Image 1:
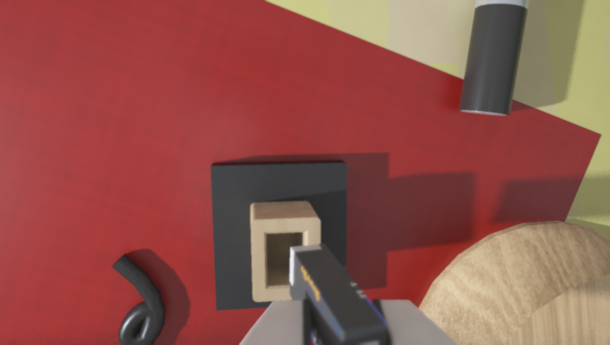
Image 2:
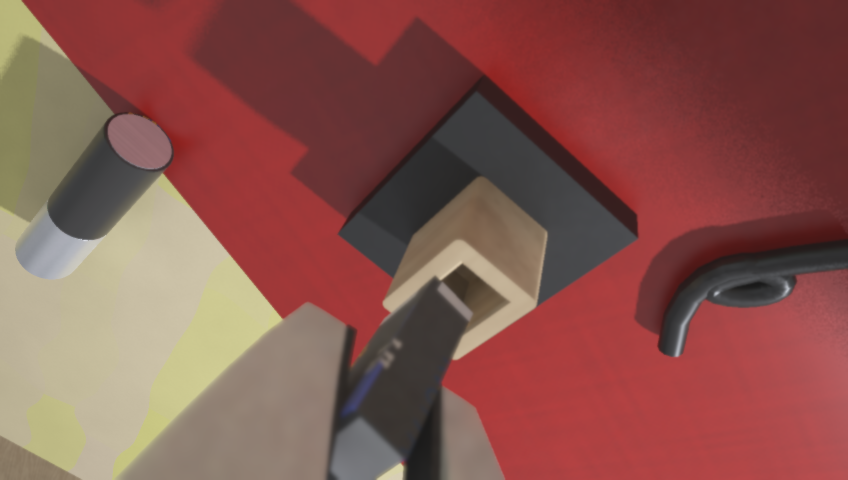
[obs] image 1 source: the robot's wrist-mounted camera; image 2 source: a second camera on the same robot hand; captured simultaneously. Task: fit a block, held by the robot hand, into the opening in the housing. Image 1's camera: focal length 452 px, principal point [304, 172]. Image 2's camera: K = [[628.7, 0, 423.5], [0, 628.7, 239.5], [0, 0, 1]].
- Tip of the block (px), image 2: [428, 315]
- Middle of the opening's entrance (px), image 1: [286, 259]
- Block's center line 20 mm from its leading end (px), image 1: [329, 303]
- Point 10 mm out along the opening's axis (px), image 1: [289, 271]
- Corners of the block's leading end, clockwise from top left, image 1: [290, 246], [323, 243], [321, 289], [289, 293]
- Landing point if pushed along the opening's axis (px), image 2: [437, 288]

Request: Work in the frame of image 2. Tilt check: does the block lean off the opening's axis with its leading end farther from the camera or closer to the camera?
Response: Farther

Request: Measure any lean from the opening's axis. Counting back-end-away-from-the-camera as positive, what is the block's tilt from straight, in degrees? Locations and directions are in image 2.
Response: -12 degrees
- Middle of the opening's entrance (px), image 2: [456, 304]

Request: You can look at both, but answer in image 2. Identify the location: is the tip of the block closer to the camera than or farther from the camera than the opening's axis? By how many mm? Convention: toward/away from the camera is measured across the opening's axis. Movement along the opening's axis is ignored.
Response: 2.4 mm closer

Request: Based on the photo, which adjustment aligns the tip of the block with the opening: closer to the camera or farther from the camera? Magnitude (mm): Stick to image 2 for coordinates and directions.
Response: 2.4 mm farther
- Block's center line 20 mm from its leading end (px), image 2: [395, 371]

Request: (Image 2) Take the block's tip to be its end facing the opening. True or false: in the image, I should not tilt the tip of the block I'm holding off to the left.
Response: False

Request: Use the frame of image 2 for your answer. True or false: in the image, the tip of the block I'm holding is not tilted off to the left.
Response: True
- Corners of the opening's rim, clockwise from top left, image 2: [409, 306], [461, 264], [506, 301], [452, 339]
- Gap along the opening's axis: 8.3 mm
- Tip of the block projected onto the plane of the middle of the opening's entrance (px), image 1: [303, 259]

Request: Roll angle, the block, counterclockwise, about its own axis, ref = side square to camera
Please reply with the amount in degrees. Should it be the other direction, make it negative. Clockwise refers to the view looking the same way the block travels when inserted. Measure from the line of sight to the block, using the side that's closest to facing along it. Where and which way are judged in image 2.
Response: -17
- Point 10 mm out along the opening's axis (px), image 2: [446, 336]
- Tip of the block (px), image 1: [306, 268]

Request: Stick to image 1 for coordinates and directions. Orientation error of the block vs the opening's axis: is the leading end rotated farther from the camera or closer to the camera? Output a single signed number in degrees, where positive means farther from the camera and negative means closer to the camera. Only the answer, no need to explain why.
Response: -10

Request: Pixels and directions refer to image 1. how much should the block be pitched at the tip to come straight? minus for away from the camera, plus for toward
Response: -10°

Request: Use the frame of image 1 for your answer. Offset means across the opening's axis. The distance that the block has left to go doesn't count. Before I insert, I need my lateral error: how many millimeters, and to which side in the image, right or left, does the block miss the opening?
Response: 5.2 mm, right

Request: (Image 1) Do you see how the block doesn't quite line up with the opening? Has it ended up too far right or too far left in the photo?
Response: It's ended up too far right.
